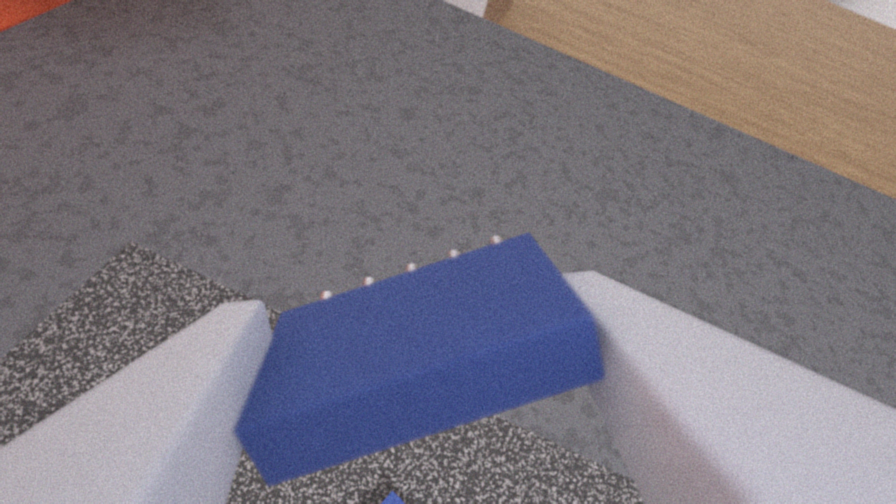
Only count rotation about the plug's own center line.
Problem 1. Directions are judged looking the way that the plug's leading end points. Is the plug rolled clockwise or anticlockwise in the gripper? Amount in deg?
14 deg anticlockwise
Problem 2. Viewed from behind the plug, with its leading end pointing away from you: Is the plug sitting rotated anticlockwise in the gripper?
Yes
